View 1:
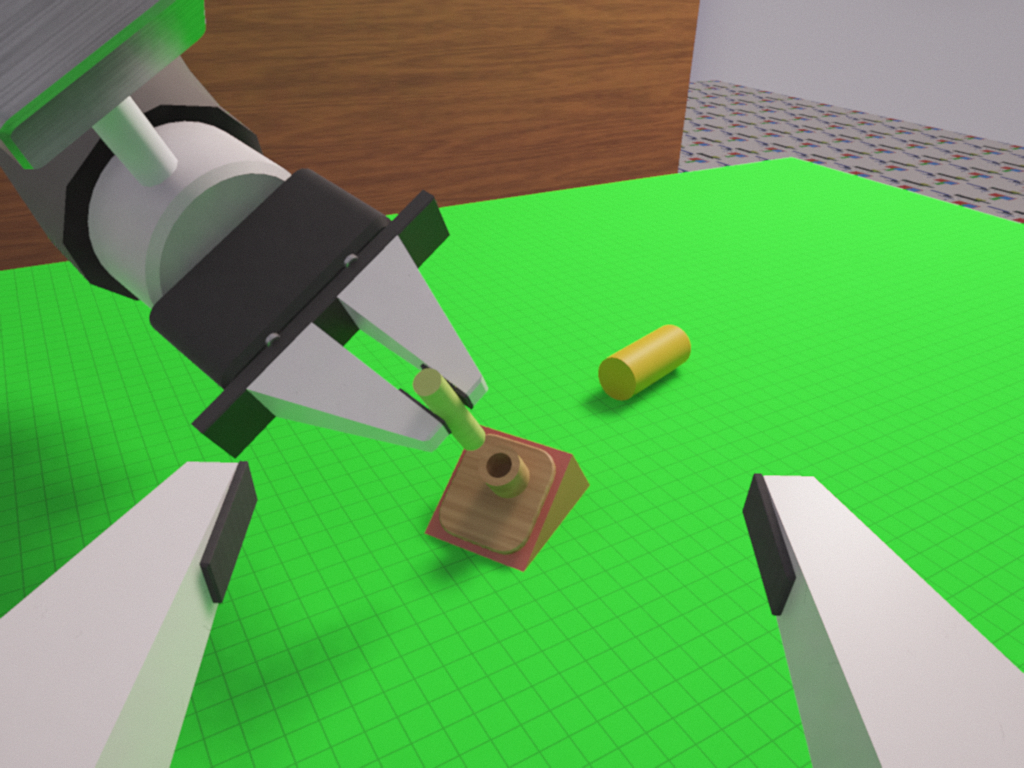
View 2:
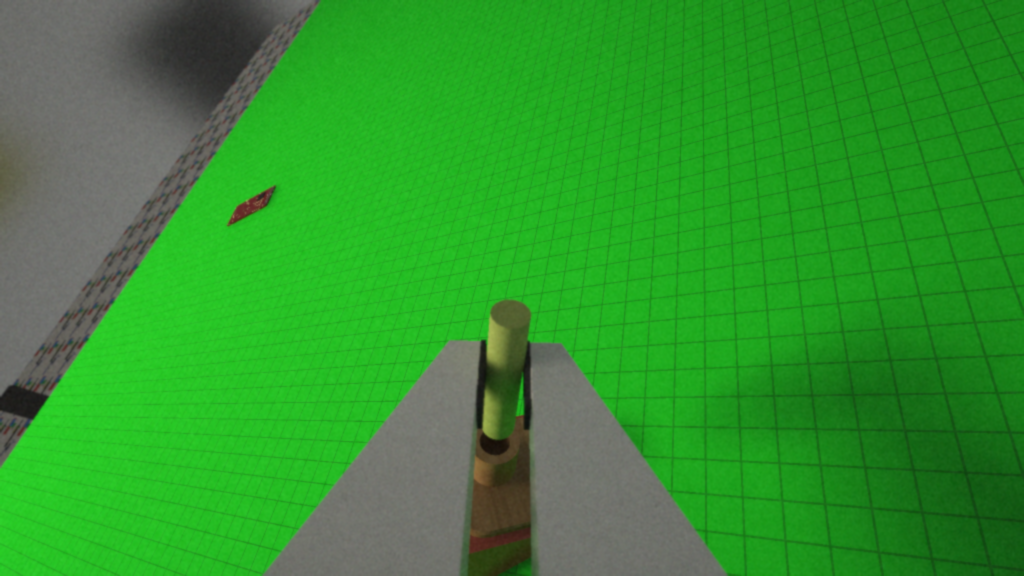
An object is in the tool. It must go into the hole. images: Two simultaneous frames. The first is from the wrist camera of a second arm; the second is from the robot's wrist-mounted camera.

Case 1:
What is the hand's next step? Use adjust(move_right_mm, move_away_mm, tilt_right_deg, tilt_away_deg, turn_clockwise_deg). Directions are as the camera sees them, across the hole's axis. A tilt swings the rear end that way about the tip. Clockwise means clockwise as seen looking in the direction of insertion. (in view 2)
adjust(-0.4, 5.2, 0, 0, 0)
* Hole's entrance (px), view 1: (498, 465)
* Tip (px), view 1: (472, 438)
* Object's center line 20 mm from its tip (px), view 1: (451, 411)
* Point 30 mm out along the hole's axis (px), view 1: (470, 429)
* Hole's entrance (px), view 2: (495, 441)
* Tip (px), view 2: (498, 424)
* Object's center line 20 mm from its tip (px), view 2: (503, 375)
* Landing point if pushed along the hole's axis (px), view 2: (494, 457)
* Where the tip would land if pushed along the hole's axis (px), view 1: (487, 456)

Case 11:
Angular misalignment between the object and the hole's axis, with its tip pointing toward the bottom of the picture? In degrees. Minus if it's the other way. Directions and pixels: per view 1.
0
